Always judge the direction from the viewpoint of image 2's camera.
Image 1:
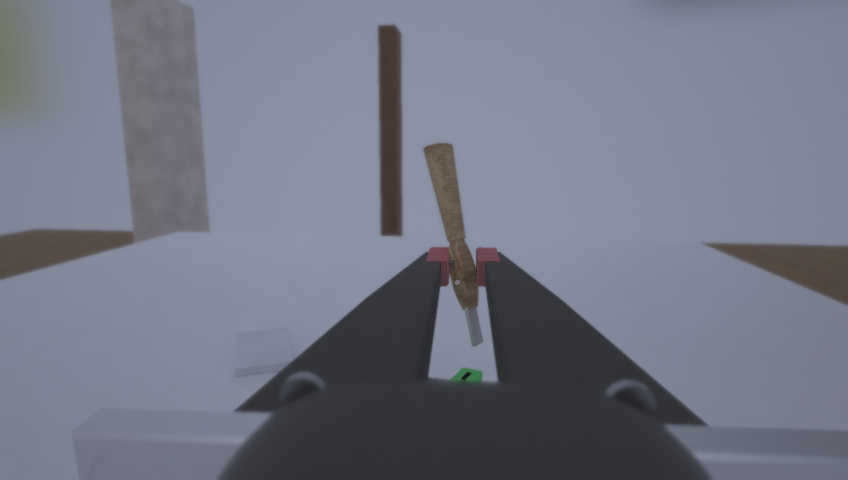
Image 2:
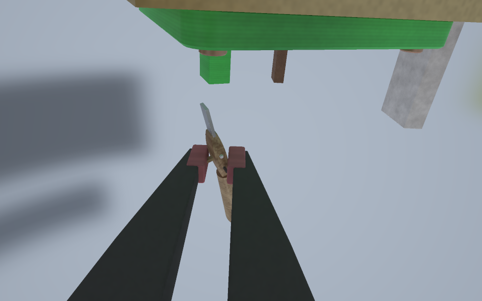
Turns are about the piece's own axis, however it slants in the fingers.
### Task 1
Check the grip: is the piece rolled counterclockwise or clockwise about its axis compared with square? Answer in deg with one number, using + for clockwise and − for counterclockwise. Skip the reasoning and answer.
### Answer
-28
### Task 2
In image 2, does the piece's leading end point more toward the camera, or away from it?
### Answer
toward
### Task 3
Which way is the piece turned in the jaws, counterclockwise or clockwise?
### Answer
counterclockwise
